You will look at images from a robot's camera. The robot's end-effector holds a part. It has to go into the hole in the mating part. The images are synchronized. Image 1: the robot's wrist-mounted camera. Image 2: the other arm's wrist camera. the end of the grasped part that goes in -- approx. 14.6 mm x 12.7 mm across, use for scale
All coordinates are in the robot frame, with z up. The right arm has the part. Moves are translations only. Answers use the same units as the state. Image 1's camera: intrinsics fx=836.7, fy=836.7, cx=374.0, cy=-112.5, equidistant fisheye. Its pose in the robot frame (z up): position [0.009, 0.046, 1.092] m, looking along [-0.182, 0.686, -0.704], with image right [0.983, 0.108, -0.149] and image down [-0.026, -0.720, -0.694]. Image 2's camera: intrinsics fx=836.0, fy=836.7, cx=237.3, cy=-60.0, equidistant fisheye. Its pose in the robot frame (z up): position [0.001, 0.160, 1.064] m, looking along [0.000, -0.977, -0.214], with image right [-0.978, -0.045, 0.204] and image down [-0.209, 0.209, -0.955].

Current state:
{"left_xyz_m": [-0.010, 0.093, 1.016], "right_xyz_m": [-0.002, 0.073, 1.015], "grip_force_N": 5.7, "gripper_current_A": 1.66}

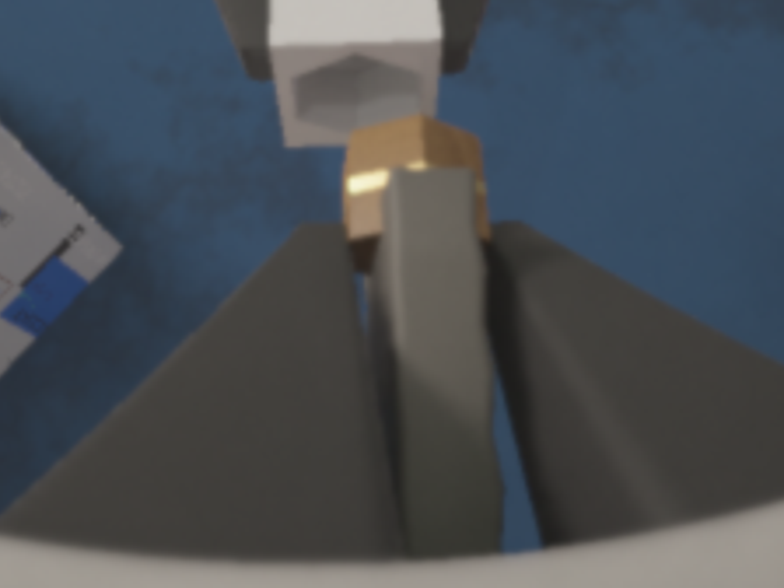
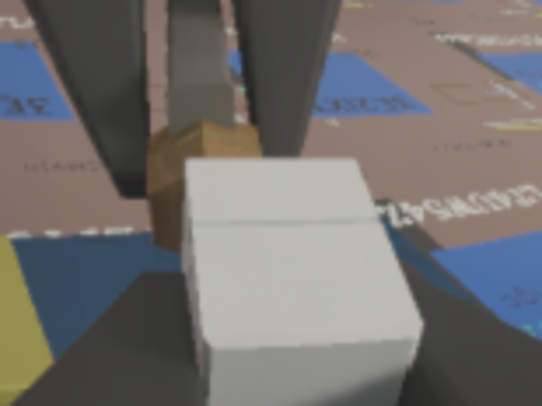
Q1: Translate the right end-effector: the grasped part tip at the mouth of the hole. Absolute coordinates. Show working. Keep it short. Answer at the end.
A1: Now at [-0.002, 0.073, 1.015]
Move by [-0.006, 0.005, 0.002]
x: -0.002 - 0.006 = -0.008
y: 0.073 + 0.005 = 0.078
z: 1.015 + 0.002 = 1.017
=> [-0.008, 0.078, 1.017]
